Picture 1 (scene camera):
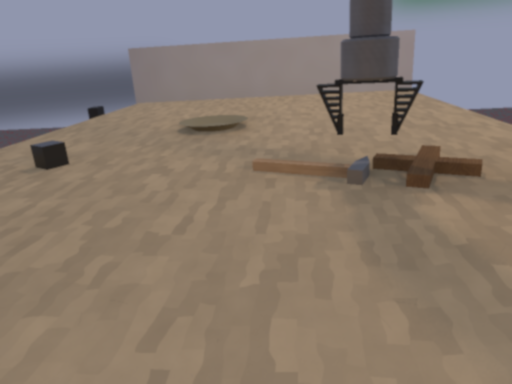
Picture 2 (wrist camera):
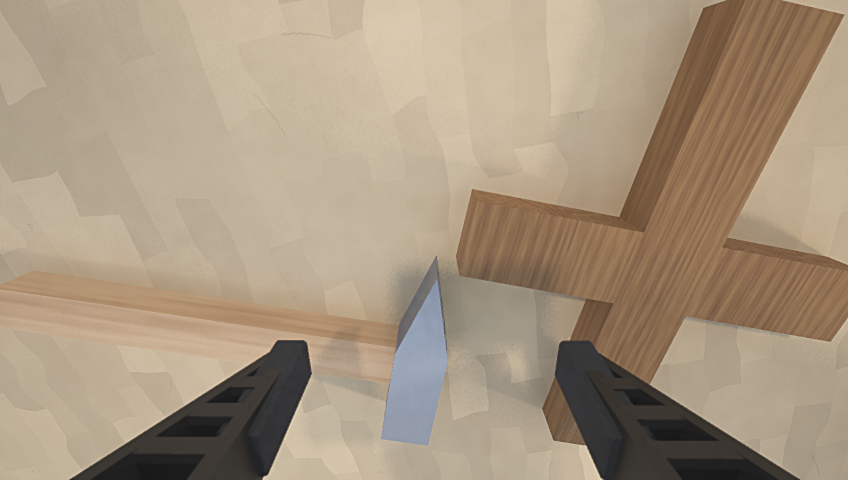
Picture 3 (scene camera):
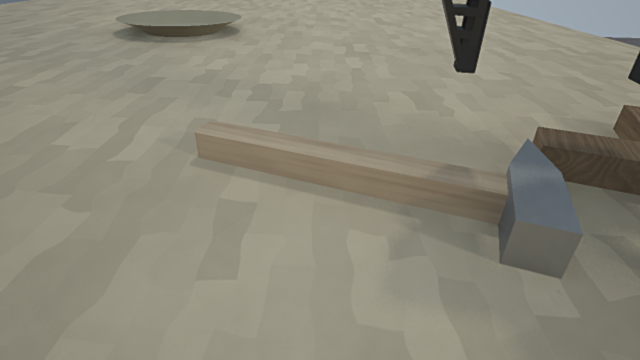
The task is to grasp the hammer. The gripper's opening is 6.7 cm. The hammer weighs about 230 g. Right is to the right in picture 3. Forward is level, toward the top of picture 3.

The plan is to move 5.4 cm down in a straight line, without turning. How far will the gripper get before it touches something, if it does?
About 3.7 cm
